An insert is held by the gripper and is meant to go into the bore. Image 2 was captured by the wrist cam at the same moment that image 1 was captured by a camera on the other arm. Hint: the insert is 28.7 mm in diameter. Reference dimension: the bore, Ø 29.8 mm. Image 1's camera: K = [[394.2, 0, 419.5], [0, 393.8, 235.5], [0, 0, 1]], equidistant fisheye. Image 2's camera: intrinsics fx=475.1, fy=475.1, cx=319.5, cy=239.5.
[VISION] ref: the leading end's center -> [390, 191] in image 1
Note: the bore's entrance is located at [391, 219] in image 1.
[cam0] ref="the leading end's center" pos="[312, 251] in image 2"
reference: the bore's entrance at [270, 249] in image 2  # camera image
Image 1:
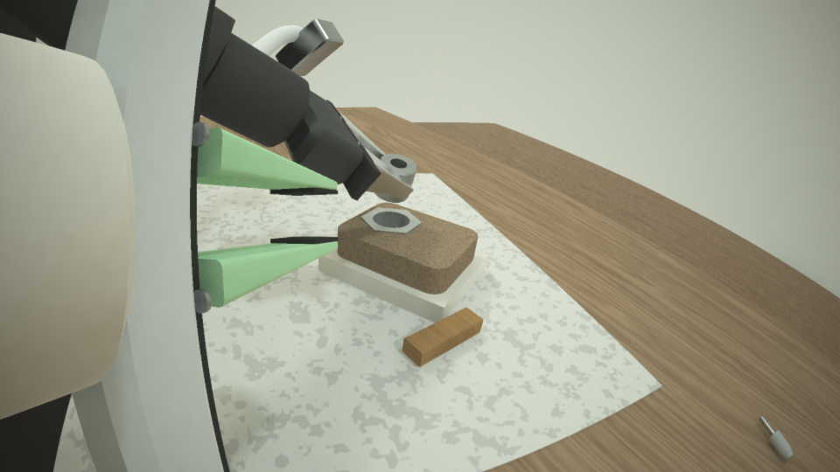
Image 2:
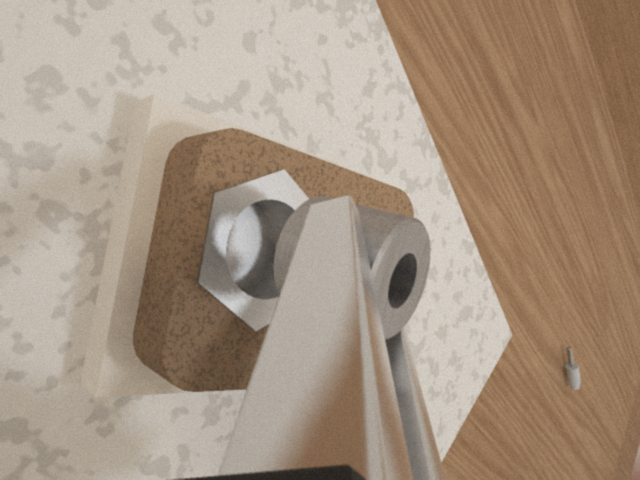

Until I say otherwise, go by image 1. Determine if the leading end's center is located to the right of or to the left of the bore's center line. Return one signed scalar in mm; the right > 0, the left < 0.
-2

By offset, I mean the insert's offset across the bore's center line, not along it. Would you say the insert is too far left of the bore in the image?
Yes

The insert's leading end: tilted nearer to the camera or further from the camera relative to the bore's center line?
Further

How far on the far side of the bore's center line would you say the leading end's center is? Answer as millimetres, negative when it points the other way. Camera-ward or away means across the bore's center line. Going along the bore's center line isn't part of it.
2

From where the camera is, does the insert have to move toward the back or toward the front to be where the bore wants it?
front

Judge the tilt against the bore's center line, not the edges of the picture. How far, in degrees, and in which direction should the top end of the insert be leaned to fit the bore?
8° to the left
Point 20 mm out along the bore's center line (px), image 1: [393, 196]
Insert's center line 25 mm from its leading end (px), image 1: [398, 164]
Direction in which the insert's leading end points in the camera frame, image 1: [-0.26, 0.72, 0.65]
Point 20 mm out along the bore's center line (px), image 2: [313, 255]
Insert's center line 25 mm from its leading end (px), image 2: [398, 279]
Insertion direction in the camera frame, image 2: [-0.65, -0.07, 0.75]
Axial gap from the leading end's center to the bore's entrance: 23 mm
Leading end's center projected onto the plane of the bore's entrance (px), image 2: [261, 244]
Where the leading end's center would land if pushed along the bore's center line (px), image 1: [388, 217]

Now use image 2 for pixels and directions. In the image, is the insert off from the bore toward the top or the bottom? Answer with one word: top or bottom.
top

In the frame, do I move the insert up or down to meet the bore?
down
